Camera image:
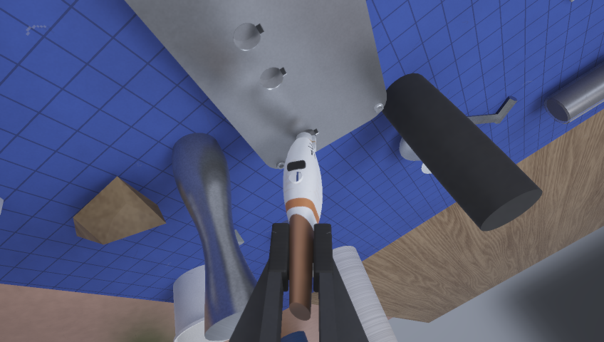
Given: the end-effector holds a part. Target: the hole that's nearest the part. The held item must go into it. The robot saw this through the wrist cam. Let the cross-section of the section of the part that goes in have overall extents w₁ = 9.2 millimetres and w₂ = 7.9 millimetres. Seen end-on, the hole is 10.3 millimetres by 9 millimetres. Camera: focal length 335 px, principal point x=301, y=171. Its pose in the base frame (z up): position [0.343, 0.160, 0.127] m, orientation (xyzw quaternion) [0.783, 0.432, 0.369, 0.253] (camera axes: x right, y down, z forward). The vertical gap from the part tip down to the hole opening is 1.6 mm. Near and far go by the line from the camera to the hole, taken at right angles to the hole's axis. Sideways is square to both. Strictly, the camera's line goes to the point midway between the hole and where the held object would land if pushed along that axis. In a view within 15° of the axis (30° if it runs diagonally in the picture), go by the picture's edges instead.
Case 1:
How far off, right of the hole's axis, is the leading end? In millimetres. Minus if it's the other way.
-1

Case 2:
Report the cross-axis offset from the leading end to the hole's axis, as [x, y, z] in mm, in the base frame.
[1.7, 1.2, 0.0]

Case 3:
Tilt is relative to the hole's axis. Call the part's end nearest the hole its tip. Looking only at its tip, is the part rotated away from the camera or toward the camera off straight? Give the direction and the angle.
Away from the camera, 13°

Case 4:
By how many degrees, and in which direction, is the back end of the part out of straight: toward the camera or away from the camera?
13°, toward the camera

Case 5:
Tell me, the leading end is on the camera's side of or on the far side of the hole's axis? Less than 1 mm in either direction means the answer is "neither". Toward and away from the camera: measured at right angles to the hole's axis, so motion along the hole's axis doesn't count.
Camera's side

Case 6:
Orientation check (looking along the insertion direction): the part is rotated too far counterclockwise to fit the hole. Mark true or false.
False

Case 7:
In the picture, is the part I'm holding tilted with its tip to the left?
No

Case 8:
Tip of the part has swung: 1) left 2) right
2

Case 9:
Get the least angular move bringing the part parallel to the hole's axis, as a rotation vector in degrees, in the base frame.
[-19, 13, 0]

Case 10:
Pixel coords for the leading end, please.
x=304, y=138

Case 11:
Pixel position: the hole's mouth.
x=306, y=137

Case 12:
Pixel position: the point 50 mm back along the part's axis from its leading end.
x=302, y=229

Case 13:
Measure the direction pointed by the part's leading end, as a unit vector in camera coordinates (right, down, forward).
[0.02, -0.71, 0.70]

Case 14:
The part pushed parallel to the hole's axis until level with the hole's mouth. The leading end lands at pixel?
x=303, y=136

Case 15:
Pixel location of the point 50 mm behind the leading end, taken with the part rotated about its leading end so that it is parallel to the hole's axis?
x=353, y=227
